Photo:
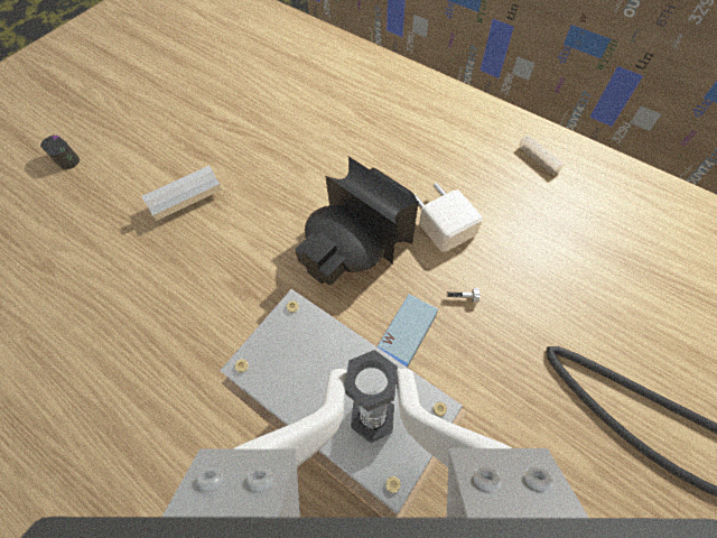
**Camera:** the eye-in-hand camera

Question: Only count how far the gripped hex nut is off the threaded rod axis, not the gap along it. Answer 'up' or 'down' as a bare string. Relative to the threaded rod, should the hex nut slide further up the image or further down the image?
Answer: down
